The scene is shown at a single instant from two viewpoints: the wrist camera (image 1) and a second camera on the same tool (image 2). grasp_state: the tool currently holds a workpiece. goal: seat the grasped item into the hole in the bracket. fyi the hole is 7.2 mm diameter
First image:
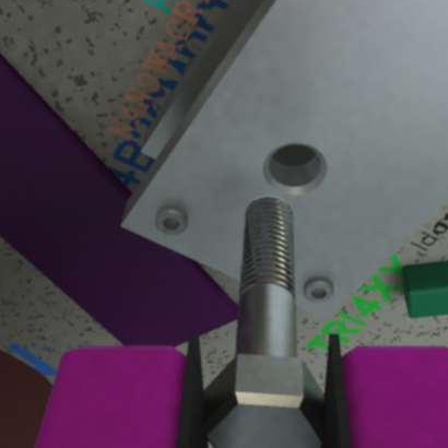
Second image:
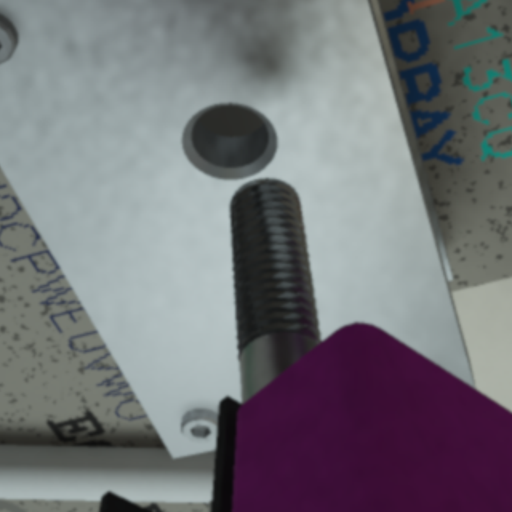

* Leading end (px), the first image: [268, 214]
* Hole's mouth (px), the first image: [295, 169]
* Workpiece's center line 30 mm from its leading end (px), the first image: [265, 420]
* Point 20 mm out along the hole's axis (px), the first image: [301, 273]
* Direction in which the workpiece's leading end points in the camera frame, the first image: [0.02, -0.49, 0.87]
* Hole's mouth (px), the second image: [229, 142]
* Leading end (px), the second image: [264, 203]
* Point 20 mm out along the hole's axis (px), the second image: [221, 299]
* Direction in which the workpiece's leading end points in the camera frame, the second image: [-0.09, -0.62, 0.78]
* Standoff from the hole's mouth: 11.1 mm
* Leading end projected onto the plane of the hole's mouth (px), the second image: [265, 124]
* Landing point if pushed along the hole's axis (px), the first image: [268, 162]
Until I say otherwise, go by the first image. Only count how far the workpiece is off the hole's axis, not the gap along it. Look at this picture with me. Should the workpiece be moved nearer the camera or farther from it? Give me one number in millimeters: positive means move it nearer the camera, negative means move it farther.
-1.4 mm
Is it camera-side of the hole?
Yes.
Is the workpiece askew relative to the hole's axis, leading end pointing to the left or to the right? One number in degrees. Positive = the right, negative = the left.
1
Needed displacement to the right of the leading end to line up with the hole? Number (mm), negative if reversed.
3.6
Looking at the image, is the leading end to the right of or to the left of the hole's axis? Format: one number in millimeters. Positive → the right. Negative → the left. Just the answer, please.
-3.6
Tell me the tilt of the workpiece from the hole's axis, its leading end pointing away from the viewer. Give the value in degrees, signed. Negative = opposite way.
5
